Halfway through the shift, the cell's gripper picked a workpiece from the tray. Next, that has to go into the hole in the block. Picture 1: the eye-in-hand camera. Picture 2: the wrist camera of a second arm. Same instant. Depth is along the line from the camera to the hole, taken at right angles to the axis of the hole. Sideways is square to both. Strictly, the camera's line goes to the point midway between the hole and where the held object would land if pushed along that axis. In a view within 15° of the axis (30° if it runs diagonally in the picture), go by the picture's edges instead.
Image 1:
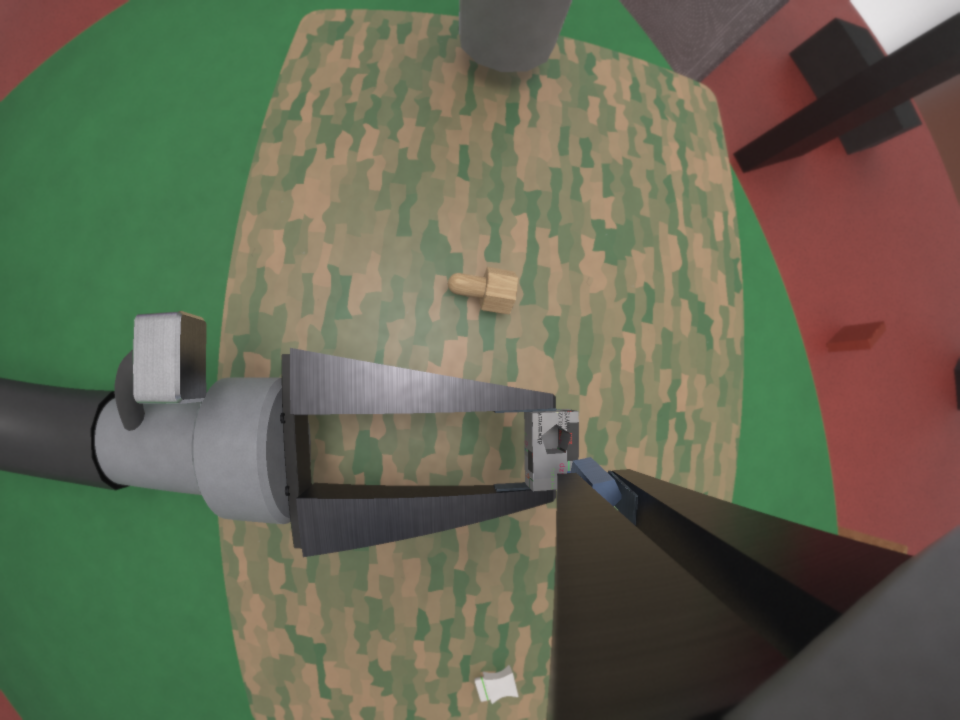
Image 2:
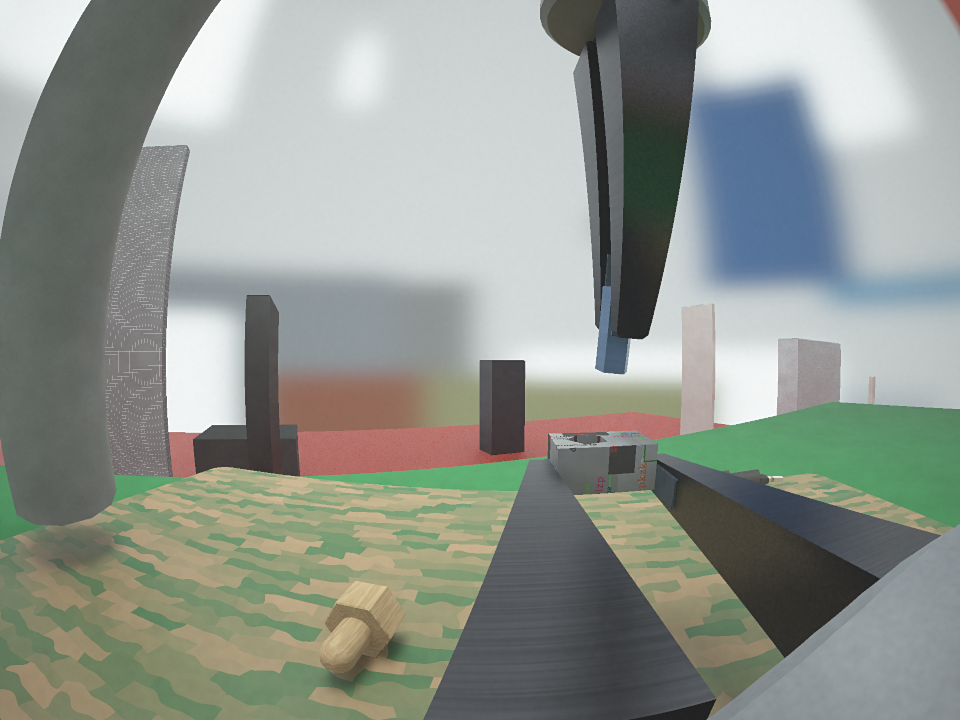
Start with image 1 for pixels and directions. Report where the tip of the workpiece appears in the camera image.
(583, 471)
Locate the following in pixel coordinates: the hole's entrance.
(556, 440)
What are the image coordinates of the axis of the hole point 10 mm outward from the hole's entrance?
(563, 443)
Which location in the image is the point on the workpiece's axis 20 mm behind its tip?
(596, 486)
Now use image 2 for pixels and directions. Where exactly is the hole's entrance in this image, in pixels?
(587, 439)
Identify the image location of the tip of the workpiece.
(611, 371)
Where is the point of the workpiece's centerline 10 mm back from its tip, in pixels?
(614, 344)
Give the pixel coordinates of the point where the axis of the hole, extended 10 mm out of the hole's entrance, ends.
(588, 412)
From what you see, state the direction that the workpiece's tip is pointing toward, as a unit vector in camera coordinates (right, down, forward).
[-0.07, 0.98, 0.16]
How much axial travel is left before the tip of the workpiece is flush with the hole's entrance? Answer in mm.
24 mm
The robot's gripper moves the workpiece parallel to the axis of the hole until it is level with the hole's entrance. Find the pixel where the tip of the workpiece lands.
(609, 435)
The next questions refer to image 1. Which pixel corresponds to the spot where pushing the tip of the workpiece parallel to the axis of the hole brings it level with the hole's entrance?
(564, 460)
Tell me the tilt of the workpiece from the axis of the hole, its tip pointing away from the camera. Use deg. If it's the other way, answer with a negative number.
+3
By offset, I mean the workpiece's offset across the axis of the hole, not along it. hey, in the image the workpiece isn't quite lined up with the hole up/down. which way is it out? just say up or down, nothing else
down
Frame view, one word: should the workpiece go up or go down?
up
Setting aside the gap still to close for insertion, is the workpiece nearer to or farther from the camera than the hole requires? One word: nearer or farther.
farther
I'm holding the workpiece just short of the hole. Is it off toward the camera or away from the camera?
It's off away from the camera.
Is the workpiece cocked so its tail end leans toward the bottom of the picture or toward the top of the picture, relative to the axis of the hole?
Down
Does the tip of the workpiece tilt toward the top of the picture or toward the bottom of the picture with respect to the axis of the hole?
Up
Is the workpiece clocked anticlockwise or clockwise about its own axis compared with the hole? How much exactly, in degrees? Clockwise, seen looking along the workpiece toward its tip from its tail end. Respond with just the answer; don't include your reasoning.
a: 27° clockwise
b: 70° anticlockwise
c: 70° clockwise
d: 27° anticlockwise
a
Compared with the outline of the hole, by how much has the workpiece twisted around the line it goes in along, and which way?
Clockwise, 27°.
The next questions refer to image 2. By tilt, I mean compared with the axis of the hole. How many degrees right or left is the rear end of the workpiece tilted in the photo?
6° right.
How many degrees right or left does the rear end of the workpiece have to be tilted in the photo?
6° left.
